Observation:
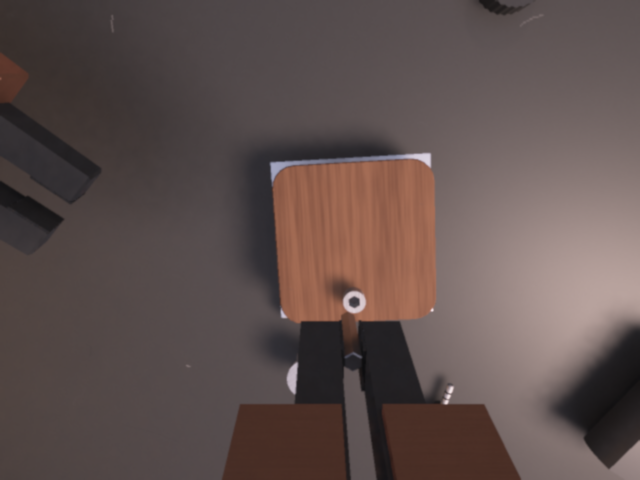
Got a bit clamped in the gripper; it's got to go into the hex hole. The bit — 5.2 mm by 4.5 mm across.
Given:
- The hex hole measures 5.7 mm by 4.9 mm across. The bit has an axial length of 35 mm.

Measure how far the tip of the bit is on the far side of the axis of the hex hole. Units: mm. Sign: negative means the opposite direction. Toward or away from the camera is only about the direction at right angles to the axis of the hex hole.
-7

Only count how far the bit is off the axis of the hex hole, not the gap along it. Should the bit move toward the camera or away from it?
away

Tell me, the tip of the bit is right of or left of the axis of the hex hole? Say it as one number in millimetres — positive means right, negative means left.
-3

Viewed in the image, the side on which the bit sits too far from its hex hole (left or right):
Left
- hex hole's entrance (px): [354, 302]
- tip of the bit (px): [347, 318]
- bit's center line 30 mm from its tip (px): [352, 355]
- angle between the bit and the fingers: 15°
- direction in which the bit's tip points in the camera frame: [0.03, -0.13, 0.99]
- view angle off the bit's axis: 19°
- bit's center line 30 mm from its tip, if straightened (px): [351, 355]
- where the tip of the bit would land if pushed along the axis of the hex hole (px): [344, 287]
